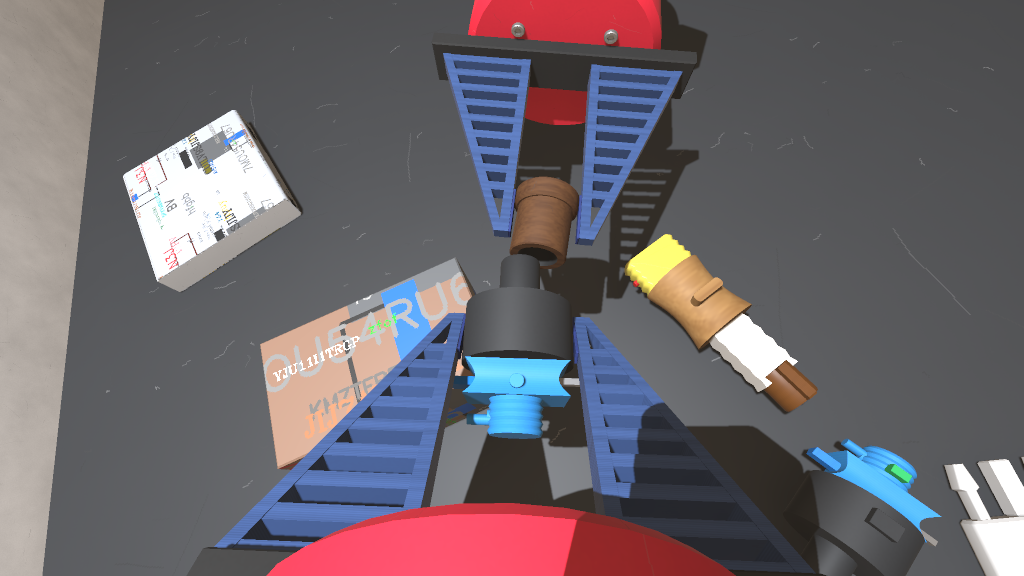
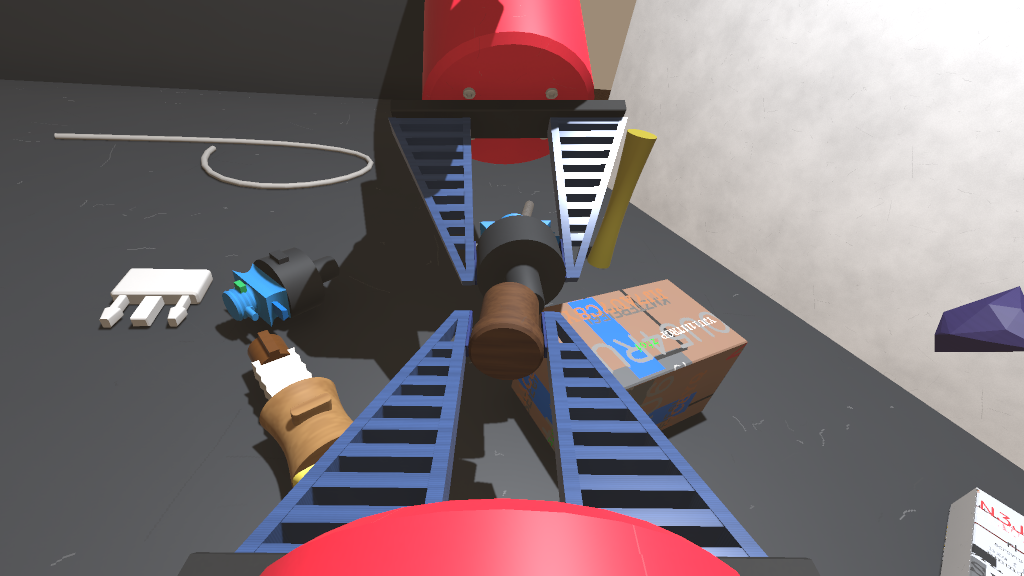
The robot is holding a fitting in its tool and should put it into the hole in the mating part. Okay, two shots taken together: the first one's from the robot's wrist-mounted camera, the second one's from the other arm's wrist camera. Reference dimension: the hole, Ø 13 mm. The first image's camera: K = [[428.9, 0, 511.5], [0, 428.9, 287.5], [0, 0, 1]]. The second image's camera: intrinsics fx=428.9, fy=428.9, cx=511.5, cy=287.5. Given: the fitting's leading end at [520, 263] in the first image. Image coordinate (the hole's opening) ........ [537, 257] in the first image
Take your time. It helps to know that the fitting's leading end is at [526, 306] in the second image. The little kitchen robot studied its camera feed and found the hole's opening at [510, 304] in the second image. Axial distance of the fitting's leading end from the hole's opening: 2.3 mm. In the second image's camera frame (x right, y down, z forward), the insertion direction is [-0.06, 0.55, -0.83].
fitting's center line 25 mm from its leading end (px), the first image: [518, 337]
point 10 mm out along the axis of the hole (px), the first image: [532, 285]
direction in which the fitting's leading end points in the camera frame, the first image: [0.04, -0.91, 0.42]
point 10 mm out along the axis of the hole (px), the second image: [512, 288]
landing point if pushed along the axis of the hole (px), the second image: [526, 310]
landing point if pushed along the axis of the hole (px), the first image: [521, 257]
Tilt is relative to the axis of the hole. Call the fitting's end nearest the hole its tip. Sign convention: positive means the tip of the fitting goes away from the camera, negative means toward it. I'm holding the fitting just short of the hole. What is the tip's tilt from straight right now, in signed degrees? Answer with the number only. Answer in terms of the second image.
3
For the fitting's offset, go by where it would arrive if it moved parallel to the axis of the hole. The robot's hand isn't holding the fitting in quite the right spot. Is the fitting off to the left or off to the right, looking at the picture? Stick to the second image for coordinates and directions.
It's off to the right.
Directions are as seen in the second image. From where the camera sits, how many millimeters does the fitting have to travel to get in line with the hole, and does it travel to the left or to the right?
5.1 mm, to the left
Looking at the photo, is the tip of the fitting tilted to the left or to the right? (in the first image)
To the left.
